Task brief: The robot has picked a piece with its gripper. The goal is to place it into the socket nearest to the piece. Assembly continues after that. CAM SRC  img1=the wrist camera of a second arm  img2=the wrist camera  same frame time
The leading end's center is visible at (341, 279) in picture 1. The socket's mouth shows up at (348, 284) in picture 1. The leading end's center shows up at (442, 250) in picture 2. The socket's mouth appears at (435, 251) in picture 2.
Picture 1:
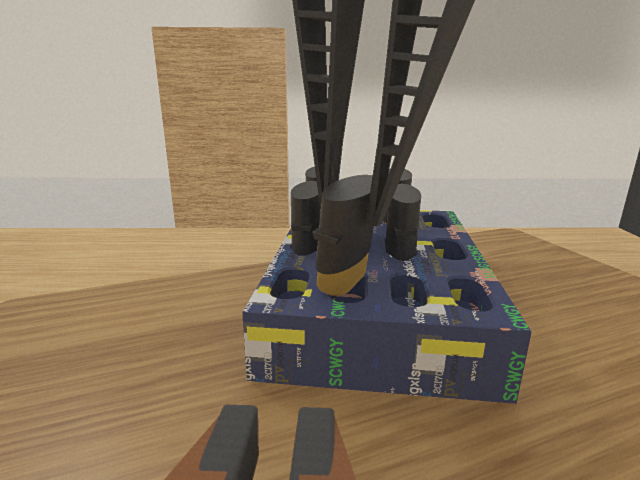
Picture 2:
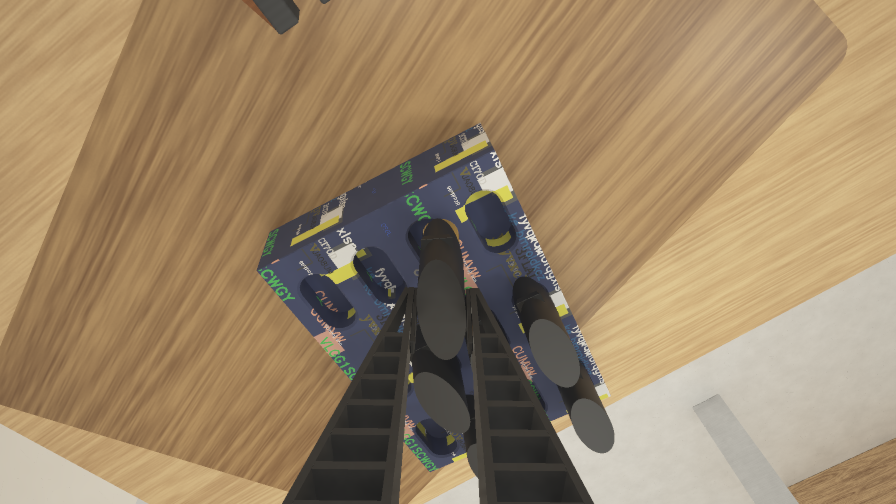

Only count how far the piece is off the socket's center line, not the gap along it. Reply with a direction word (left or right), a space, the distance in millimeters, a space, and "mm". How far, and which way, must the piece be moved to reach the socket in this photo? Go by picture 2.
left 2.8 mm

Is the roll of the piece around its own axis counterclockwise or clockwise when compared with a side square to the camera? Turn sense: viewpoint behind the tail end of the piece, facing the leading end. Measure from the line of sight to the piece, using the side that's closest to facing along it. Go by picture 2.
Counterclockwise

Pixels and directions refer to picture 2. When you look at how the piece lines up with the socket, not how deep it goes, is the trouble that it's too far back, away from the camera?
No

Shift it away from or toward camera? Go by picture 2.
Away

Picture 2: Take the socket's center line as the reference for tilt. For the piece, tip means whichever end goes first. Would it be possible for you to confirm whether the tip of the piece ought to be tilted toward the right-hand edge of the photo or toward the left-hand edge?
It ought to be tilted toward the left-hand edge.

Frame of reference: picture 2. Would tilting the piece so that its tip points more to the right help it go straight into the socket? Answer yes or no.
no

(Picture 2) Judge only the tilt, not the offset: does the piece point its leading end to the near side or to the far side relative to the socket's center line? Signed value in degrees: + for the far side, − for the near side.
2

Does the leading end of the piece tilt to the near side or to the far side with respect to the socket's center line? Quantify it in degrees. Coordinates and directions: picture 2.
Far side, 2 deg

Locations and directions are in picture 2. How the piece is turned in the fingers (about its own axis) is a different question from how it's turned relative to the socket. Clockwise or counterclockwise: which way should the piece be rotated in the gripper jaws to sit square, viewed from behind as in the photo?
Clockwise

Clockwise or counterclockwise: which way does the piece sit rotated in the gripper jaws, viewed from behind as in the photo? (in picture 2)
Counterclockwise

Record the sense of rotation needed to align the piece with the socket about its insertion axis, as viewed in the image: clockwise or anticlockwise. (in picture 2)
anticlockwise
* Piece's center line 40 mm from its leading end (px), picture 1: (352, 189)
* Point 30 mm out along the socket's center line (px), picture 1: (350, 217)
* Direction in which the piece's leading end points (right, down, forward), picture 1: [-0.09, 0.90, 0.42]
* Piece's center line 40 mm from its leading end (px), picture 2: (441, 310)
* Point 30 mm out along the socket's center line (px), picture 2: (443, 294)
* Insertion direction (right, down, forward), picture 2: [-0.11, -0.52, 0.85]
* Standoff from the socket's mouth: 2.6 mm
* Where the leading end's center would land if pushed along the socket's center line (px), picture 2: (441, 247)
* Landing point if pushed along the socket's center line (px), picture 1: (341, 284)
